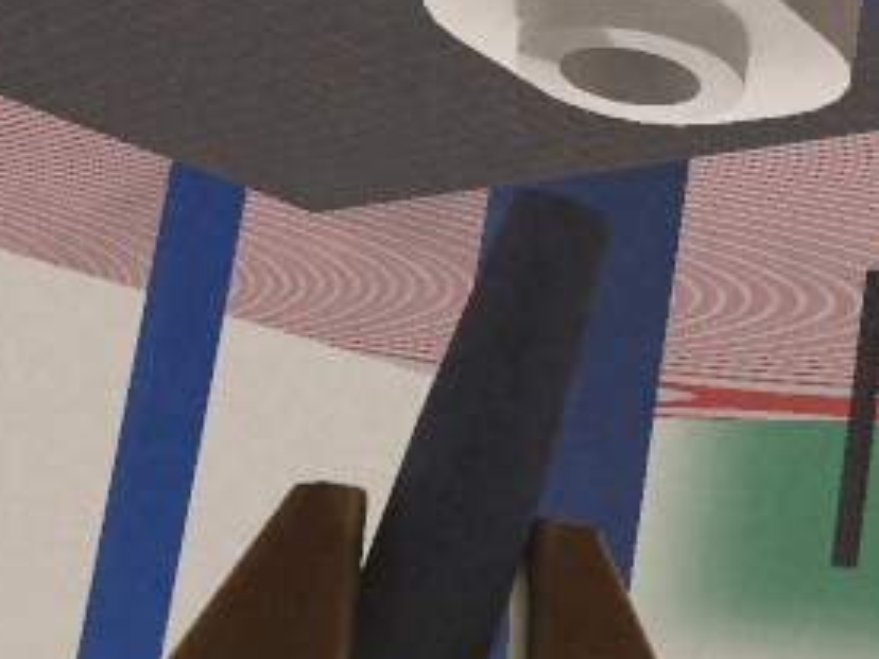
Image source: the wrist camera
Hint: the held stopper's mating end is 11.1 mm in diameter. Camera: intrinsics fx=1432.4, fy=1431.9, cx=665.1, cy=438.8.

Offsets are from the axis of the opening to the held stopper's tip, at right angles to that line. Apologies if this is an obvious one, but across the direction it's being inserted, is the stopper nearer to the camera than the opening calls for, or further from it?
further
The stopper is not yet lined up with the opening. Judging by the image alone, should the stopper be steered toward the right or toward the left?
Toward the right
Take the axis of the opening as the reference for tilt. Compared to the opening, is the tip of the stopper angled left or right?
Right.
